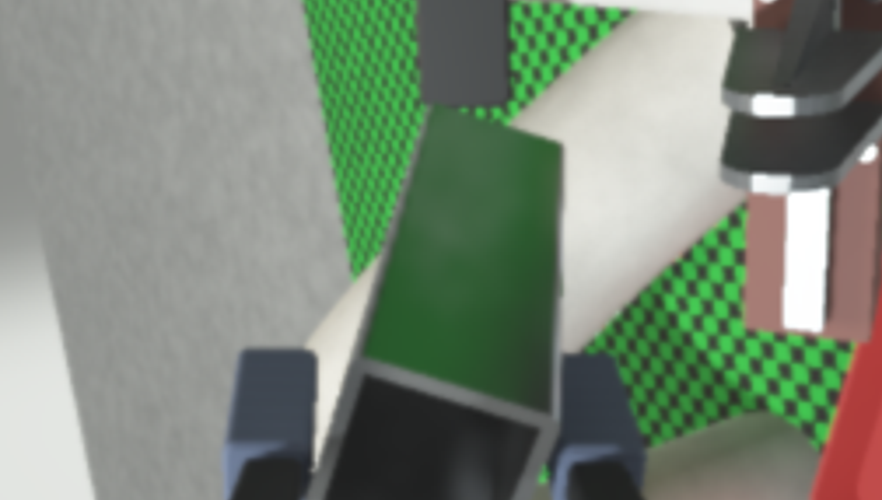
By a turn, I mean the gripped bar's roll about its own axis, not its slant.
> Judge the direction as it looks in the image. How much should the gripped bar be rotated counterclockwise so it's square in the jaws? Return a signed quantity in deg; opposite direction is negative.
13.9

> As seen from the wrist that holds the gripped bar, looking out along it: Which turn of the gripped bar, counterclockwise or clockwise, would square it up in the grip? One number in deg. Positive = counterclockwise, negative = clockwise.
13.9

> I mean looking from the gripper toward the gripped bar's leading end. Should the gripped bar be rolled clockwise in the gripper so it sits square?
No
